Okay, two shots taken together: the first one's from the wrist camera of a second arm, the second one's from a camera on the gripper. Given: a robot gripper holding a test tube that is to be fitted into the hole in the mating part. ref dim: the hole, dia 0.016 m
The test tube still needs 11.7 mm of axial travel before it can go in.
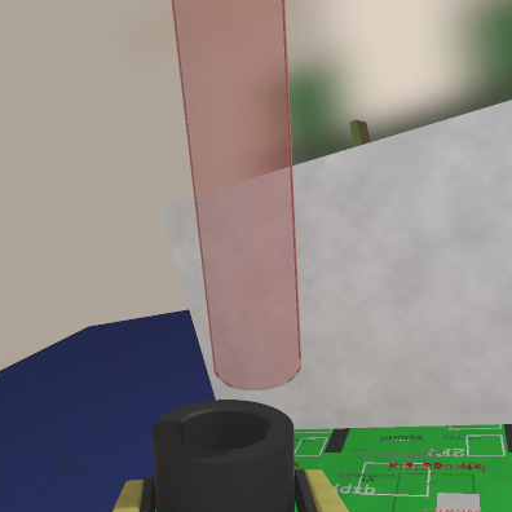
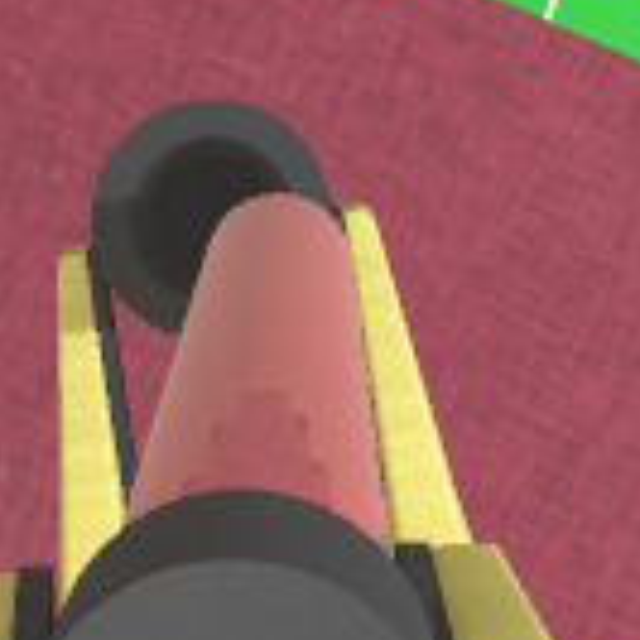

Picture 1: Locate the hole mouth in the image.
(222, 426)

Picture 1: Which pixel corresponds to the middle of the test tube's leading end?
(257, 370)

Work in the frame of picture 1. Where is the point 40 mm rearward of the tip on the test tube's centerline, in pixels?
(235, 99)

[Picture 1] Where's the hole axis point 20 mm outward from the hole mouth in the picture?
(218, 314)

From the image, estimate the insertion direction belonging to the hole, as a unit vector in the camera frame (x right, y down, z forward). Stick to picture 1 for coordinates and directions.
[0.03, 0.98, 0.20]

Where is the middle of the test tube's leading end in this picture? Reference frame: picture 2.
(278, 264)

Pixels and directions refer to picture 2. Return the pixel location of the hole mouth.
(211, 218)

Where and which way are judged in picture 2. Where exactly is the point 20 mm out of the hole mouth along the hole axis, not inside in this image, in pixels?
(210, 219)

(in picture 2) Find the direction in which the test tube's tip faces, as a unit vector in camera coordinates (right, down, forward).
[0.04, -0.01, 1.00]

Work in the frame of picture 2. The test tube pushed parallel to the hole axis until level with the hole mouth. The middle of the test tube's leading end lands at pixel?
(275, 260)

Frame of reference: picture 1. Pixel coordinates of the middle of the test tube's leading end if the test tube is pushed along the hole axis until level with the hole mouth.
(259, 438)

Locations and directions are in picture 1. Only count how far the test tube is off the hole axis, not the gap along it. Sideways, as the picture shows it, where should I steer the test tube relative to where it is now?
Further left

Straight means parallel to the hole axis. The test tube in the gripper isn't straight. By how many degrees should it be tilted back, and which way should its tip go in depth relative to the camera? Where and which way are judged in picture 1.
9°, tip toward the camera

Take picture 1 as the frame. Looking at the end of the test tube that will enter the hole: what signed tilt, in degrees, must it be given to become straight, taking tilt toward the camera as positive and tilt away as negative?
9°

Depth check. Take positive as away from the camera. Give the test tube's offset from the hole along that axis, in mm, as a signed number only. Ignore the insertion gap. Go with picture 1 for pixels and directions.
-5

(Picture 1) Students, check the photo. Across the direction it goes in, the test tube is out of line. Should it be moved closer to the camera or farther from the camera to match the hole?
Farther

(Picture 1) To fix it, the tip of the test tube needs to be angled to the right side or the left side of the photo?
It needs to be angled to the left side.
